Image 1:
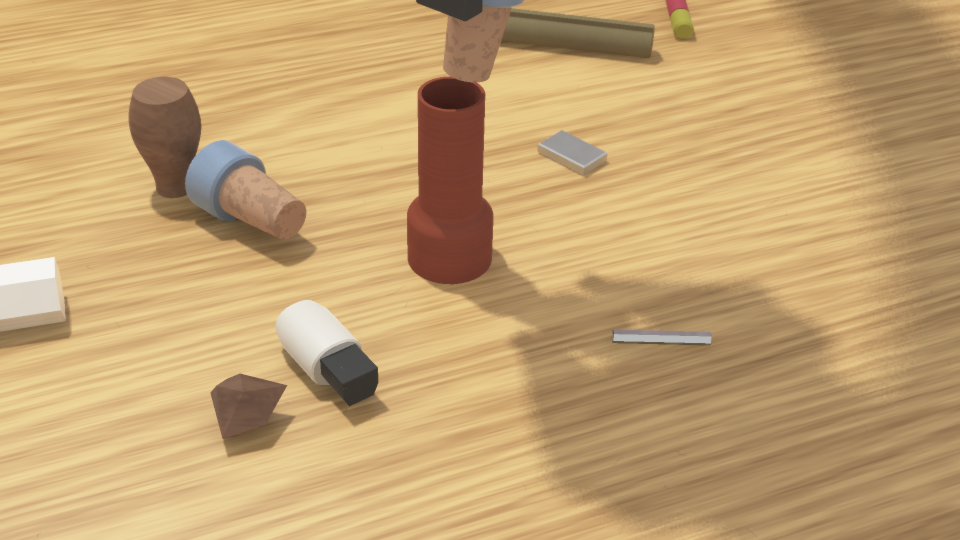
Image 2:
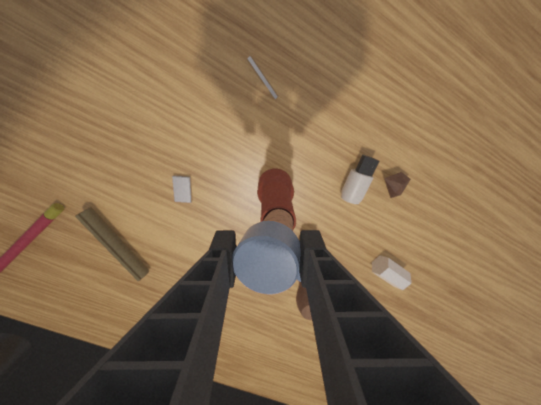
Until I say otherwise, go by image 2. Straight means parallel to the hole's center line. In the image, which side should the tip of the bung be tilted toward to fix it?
Left
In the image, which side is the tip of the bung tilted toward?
Right
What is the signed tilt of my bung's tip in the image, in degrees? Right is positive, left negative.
10°
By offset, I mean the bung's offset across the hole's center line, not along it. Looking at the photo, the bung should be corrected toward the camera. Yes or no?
No
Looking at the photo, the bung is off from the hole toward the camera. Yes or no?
Yes
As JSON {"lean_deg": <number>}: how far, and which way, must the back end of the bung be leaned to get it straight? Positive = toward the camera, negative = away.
{"lean_deg": -5}
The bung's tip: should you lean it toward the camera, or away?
toward
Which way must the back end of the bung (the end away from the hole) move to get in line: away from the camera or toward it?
Away from the camera
